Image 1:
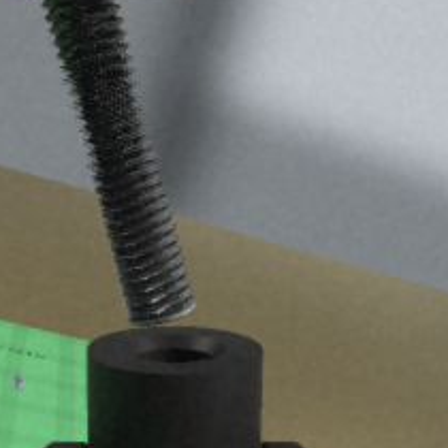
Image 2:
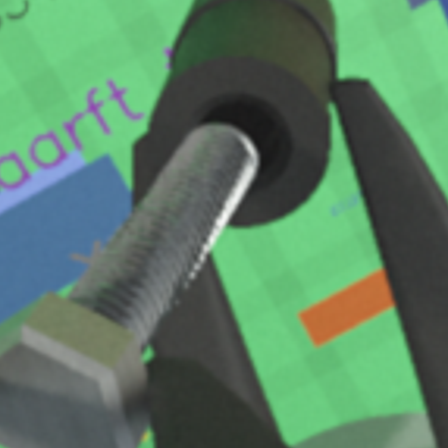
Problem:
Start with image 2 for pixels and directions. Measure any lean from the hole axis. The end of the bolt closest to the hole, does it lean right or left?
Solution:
It leans right.
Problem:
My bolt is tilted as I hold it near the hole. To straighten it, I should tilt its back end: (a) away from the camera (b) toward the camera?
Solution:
b
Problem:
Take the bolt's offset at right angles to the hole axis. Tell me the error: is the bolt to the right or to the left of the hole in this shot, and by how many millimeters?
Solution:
To the left, 2 millimeters
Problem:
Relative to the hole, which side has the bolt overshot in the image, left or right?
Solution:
Left
